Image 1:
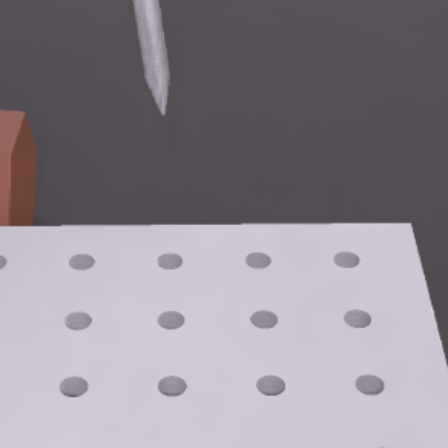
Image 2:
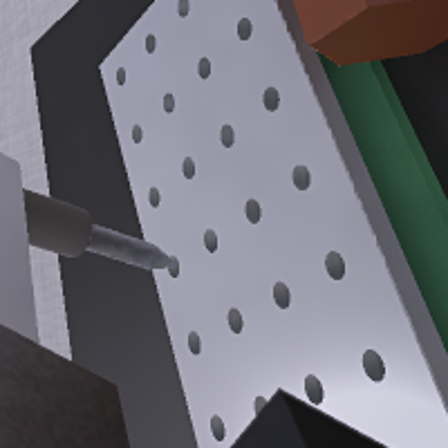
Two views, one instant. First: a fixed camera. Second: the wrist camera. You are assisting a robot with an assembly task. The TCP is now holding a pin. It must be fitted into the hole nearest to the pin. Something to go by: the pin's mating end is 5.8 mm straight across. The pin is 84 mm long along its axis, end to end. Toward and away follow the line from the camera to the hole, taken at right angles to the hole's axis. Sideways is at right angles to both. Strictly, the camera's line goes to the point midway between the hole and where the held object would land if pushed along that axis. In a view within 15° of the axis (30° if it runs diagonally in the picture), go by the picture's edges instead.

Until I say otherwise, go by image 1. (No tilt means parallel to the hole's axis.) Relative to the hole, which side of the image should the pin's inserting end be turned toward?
Left

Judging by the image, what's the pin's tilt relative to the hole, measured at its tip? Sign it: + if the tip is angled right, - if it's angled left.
8.8°

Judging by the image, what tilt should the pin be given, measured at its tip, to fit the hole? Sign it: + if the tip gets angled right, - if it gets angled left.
-8.8°

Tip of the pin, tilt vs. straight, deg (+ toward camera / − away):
17.5°

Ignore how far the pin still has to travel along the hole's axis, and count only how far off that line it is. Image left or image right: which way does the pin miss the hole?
Image left

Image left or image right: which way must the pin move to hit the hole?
Image right
